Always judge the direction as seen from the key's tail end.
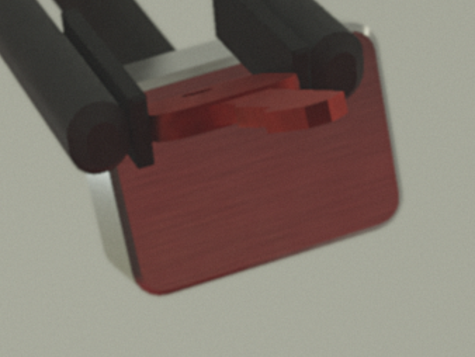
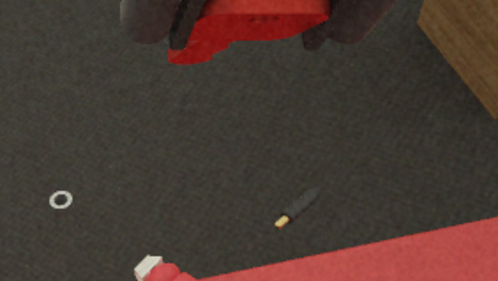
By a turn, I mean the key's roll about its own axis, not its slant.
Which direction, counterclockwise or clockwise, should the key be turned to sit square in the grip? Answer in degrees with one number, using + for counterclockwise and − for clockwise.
0.0
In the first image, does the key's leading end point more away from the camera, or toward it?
toward
